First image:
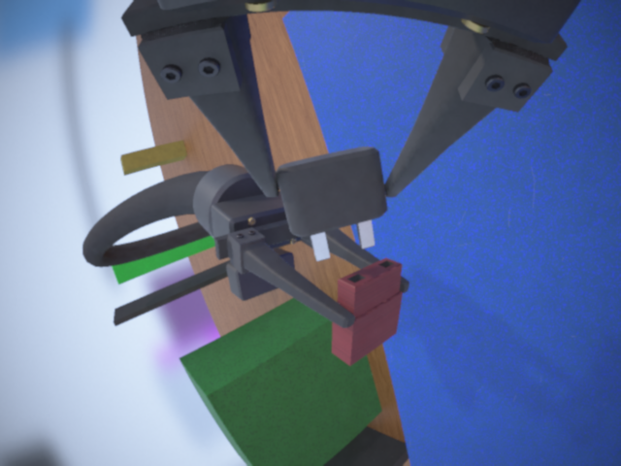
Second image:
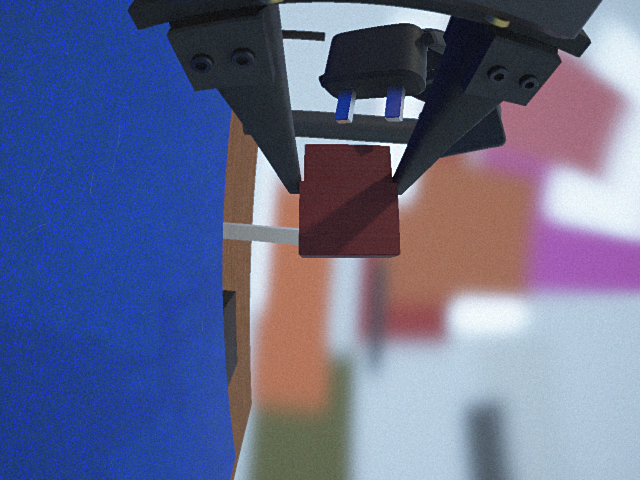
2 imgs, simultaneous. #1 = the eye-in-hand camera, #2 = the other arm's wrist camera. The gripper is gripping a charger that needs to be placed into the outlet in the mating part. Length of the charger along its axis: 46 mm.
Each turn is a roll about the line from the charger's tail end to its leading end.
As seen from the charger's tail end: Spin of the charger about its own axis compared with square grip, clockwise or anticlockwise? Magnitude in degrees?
Anticlockwise, 9°
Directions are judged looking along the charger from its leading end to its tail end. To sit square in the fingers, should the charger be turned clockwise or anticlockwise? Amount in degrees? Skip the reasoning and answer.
Anticlockwise, 9°
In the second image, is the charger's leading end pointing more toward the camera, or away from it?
Toward
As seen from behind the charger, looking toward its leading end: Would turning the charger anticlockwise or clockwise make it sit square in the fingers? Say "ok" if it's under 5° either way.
Clockwise
